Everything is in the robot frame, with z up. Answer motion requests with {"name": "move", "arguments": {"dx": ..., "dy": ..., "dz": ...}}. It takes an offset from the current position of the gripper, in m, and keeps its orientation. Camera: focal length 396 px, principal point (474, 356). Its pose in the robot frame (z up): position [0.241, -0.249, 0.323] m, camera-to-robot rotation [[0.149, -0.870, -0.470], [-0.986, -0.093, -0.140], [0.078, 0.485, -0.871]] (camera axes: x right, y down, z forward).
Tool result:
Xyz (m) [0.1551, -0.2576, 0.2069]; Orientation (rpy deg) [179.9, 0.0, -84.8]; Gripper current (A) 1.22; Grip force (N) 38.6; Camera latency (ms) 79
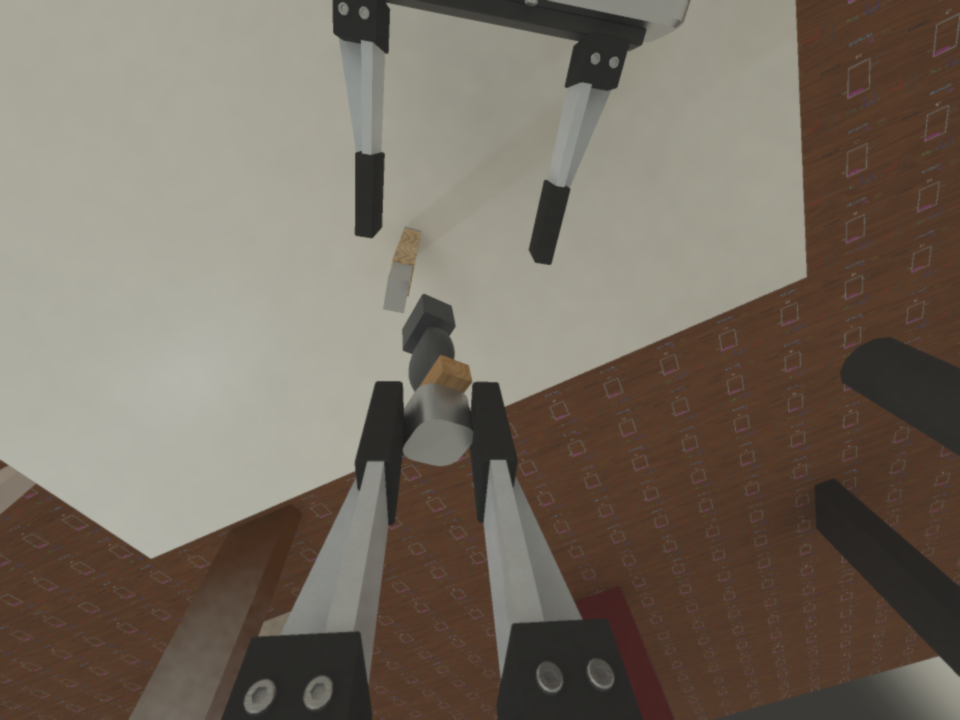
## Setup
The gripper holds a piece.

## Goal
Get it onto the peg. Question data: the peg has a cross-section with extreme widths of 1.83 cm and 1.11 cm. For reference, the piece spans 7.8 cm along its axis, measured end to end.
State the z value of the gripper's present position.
0.2069
